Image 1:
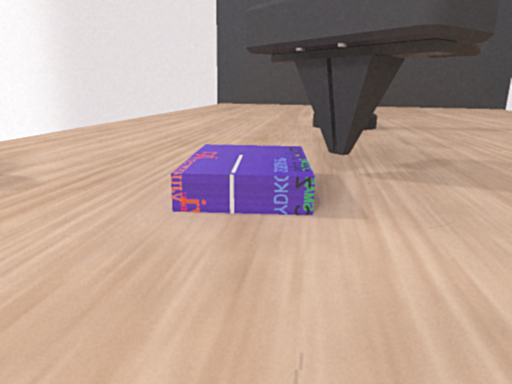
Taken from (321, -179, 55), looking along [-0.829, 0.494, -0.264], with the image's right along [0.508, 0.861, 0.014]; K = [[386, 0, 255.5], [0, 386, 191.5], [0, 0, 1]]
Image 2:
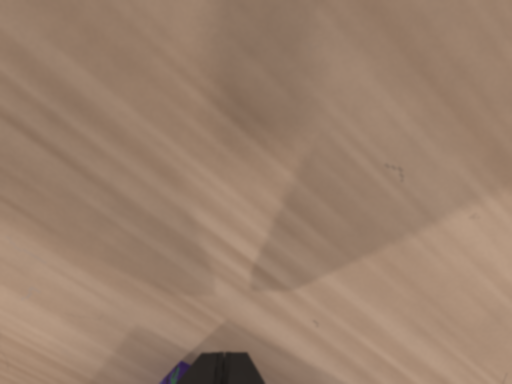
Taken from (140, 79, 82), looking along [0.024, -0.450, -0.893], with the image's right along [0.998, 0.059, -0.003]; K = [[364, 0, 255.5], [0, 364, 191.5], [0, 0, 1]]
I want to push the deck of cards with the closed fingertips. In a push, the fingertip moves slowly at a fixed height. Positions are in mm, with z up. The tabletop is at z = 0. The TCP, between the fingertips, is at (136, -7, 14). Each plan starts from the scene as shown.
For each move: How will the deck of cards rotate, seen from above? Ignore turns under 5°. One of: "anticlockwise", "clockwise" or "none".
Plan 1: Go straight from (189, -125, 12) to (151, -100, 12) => clockwise
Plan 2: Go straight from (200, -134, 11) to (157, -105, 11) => clockwise
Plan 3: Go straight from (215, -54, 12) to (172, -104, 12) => clockwise
